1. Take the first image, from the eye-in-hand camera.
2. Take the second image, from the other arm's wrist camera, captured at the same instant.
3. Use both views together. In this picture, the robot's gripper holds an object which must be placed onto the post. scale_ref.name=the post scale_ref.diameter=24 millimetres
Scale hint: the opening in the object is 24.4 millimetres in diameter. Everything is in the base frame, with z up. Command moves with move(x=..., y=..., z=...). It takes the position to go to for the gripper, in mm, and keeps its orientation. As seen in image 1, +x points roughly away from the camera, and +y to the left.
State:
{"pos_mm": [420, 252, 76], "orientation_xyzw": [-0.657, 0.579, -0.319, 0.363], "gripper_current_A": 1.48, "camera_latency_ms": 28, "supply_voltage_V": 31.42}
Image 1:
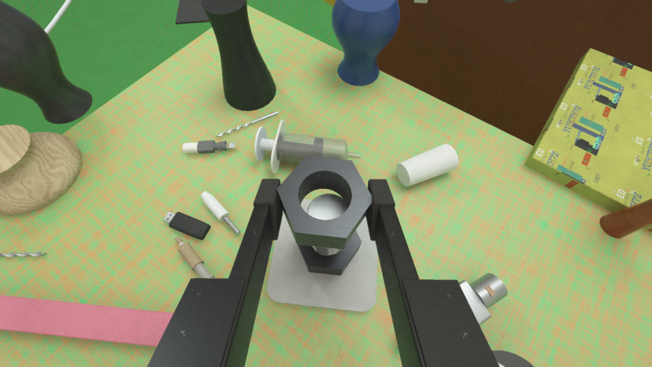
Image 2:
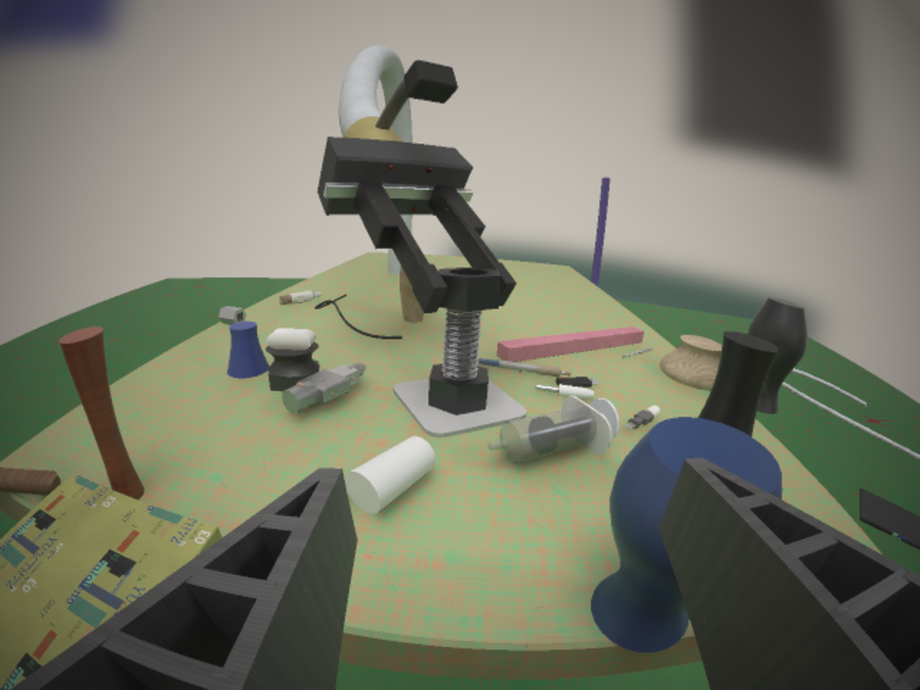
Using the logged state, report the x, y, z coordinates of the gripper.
[420, 252, 76]
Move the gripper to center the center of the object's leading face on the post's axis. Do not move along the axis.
move(x=420, y=249, z=76)
